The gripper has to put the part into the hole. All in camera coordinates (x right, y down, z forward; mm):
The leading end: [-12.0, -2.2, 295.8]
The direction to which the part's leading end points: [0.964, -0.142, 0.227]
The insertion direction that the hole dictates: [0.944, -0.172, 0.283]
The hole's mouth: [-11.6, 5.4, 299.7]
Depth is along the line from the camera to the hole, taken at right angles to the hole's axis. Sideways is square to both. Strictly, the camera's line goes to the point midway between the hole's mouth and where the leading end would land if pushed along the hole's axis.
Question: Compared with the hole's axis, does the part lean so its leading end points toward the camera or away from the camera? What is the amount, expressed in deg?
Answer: toward, 3°

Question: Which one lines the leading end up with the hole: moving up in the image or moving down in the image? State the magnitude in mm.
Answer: down, 7.5 mm

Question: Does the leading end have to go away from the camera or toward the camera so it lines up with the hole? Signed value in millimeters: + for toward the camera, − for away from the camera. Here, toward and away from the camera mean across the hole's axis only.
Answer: -4.0

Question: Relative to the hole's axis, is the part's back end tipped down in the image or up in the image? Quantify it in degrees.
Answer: up, 2°
